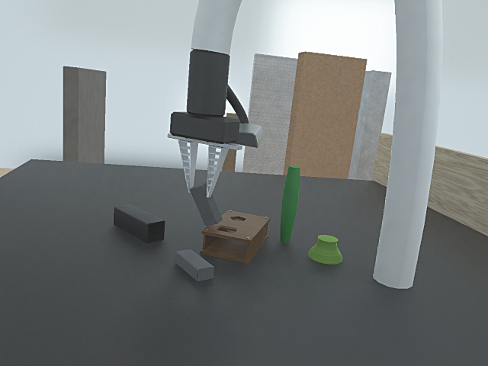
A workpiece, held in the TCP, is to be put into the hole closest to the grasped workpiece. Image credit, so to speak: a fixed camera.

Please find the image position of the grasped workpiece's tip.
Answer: (214,222)
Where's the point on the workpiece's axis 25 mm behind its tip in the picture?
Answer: (207,206)
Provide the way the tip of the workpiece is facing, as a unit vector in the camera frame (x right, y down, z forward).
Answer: [0.37, 0.91, 0.20]
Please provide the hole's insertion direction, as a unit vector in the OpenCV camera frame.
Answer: [-0.10, 0.97, 0.23]
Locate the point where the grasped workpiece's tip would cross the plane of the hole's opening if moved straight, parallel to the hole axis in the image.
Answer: (213,226)
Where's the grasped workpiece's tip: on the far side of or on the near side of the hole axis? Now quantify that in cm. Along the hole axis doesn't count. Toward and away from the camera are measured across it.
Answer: Unclear from this view: probably between 0.20 cm to the far side and 2.00 cm to the far side. I'd look again from closer, or from another side.
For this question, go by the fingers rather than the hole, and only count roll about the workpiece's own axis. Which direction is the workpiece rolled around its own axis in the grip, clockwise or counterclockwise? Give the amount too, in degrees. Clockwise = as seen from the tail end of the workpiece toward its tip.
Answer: Unclear from this view: somewhere between 15° clockwise and 14° counterclockwise. A closer look or another angle would help.
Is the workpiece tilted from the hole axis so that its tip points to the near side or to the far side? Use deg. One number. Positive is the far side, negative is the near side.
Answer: -2
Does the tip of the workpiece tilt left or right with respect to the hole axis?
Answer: Right
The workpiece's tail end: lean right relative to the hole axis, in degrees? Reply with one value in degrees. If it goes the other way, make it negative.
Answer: -27
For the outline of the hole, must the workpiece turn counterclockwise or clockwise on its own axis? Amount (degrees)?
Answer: Can't tell exactly from this view: probably between 7° clockwise and 21° counterclockwise. I'd look again from closer, or from another side.
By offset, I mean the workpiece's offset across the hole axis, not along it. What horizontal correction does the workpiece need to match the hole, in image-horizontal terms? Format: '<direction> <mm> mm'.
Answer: right 18.1 mm
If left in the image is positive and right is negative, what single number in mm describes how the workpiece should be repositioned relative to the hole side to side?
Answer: -18.1 mm
